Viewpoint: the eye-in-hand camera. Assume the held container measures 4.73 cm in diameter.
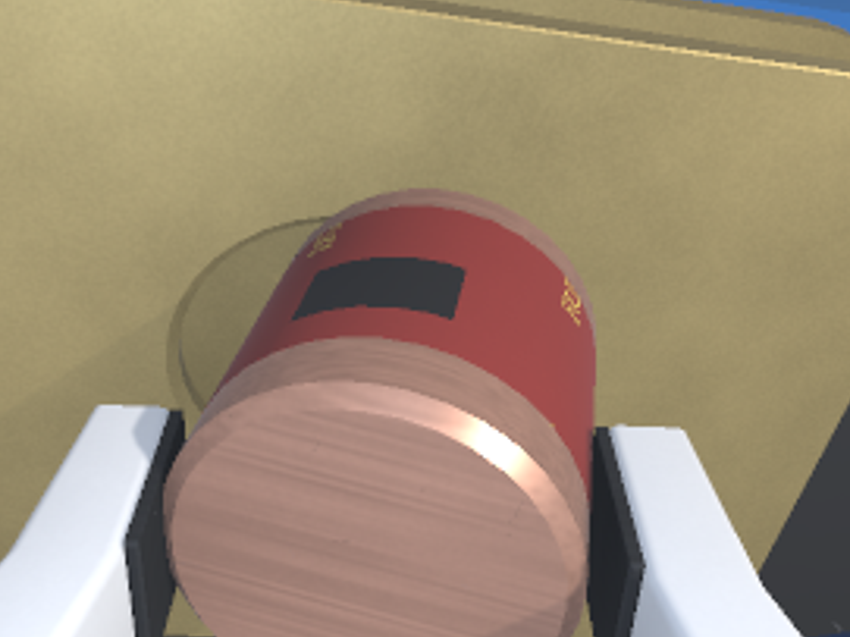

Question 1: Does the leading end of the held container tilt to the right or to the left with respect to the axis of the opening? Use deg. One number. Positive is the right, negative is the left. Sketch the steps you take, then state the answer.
Leading end at (434, 331)
50 mm back along its center line: (368, 556)
If it were straight, that would be at (500, 583)
The difference has a component of 125.0 px to the left
At about 9.04 px/mm, that's 125.0 / 9.04 = 13.8 mm
Its back end leans asin(13.8 / 50) = 16° that way, so its leading end points to the right
So: +16

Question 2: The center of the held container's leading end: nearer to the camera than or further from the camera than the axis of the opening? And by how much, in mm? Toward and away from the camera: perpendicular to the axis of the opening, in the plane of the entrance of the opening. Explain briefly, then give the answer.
Leading end at (434, 331), opening at (330, 361)
Gap along the axis ≈ 9.7 mm
Pushed straight in, it lands at (425, 297)
Its miss has a component of 45.3 px nearer to the camera
Scale that way ≈ 5.18 px/mm
Offset = 45.3 / 5.18 = 8.7 mm
So: nearer, 8.7 mm

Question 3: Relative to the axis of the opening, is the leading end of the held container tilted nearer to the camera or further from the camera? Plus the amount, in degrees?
further, 7°
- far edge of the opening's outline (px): (354, 470)
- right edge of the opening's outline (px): (477, 333)
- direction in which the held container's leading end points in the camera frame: [0.20, -0.51, 0.83]
